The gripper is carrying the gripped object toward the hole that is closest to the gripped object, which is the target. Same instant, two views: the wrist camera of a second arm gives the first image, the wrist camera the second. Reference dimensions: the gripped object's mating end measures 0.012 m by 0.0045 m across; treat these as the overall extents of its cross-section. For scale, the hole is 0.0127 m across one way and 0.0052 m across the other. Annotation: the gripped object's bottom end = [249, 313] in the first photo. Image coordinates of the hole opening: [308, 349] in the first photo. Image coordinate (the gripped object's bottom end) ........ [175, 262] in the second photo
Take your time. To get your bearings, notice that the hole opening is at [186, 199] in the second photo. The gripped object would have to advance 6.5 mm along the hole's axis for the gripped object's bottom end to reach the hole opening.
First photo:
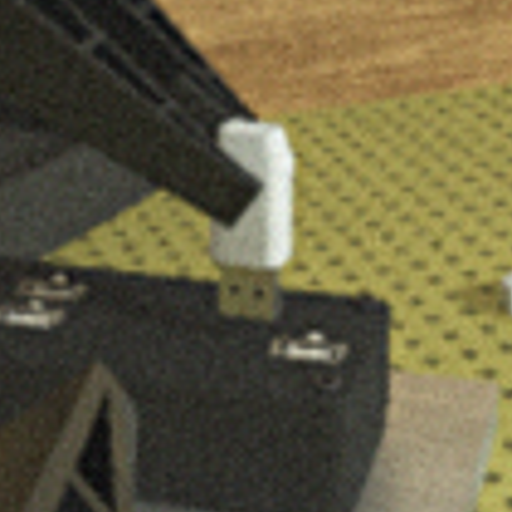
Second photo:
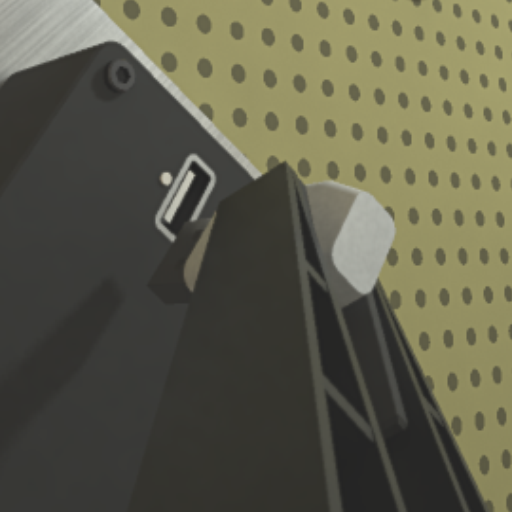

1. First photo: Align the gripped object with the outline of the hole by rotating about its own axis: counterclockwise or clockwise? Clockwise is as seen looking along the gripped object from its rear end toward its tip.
counterclockwise
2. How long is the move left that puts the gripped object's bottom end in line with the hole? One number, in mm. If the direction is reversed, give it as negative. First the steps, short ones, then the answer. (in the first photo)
Tip at [249, 313], hole at [308, 349]
Gap along the axis ≈ 6.5 mm
Pushed straight in, it lands at [249, 341]
Its miss has a component of 58.2 px left
Scale that way ≈ 4.85 px/mm
Offset = 58.2 / 4.85 = 12.0 mm
=> -12.0
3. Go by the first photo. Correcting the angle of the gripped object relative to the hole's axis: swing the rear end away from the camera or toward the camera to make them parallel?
toward
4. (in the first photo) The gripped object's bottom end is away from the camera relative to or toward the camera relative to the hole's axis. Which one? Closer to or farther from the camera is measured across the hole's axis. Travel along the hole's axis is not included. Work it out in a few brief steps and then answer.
The first photo: tip at [249, 313], hole at [308, 349]
The second photo: tip at [175, 262], hole at [186, 199]
Let g be the gap along the axis, d the offset away from the first photo's camera, and s the offset to the right in the first photo
s ≈ -12.0 mm
In the first photo it looks 7.4 mm out along the axis: 0.88 g + 0.47 d + 0.01 s = 7.4
In the second photo it looks -2.5 mm out along the axis: 0.64 g - 0.69 d + 0.34 s = -2.5
Solving: g = 6.5 mm, d = 3.8 mm
=> away
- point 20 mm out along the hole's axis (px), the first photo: [308, 260]
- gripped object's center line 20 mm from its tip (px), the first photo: [250, 220]
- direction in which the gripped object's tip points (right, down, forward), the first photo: [0.01, 0.92, 0.38]
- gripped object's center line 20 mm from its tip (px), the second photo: [261, 252]
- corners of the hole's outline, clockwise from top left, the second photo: [192, 158], [212, 177], [179, 240], [158, 221]
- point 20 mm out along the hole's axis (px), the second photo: [271, 190]
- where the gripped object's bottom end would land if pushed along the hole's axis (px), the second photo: [149, 262]
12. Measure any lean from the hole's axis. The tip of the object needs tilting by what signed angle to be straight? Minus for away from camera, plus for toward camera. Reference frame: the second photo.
+3°
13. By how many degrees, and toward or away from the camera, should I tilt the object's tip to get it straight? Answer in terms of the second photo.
3 degrees, toward the camera.
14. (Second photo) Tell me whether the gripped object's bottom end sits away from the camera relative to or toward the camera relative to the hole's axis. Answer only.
toward
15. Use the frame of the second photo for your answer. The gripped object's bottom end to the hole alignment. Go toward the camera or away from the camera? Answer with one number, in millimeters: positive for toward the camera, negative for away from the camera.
-8.2
